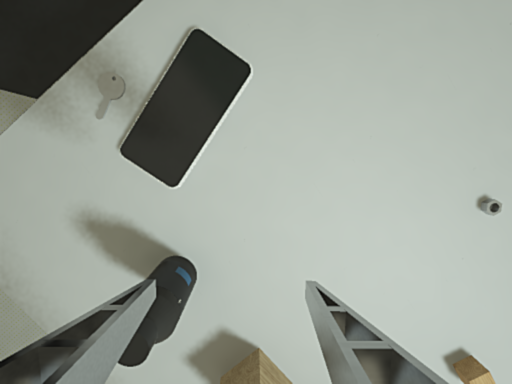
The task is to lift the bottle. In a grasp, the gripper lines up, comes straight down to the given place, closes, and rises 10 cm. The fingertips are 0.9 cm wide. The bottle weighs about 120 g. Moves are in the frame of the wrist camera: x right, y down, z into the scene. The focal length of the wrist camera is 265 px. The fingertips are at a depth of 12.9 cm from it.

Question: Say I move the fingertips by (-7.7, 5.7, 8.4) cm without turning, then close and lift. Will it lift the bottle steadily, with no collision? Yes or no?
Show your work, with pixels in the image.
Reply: Open fingertips: (99, 321) and (190, 321)
Their height above the table: 9.0 cm
Way in: clear.
The fingers overlap it by 2.7 cm from their tips.
Width at the pads: 3.6 cm
Once gripped, the pads press on it about 30° from head-on.
Weight: about 120 g
Center of mass: (161, 298), 0.4 cm horizontally from the middle of where it's gripped
The pads can hold that.
Answer: Yes

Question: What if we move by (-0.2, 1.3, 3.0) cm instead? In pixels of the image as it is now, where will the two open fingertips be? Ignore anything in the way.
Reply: (172, 290) and (293, 291)

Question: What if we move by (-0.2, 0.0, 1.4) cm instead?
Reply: (162, 279) and (297, 280)

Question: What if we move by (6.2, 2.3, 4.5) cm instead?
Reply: (276, 297) and (386, 298)
